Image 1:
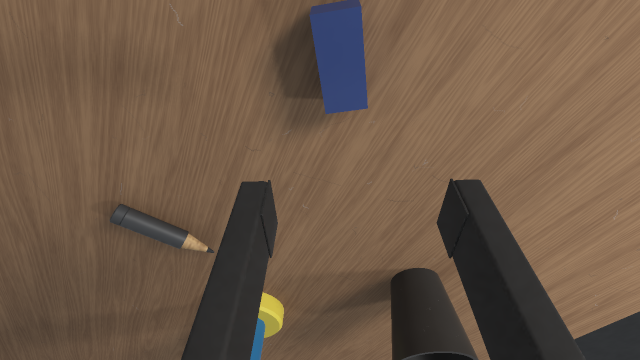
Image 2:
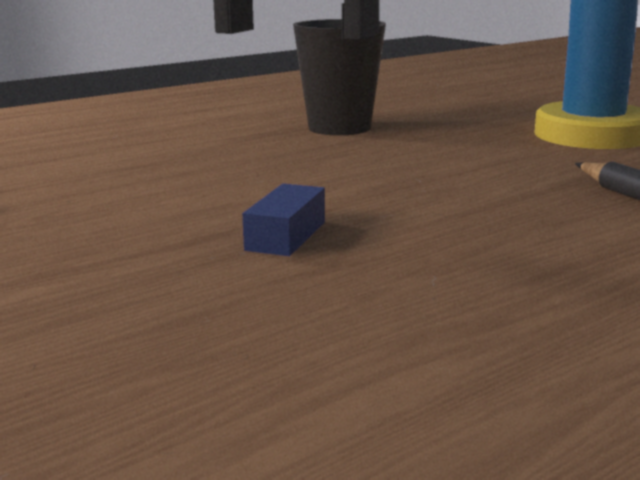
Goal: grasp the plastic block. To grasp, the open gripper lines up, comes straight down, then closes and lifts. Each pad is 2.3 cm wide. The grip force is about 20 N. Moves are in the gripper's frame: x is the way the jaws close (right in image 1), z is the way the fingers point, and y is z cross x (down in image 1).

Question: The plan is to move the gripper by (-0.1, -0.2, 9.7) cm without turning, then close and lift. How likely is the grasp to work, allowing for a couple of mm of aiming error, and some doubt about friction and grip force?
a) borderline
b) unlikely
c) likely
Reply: c

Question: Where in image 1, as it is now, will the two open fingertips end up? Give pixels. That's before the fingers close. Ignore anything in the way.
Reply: (294, 93) and (398, 91)

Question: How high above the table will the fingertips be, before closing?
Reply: 0.9 cm
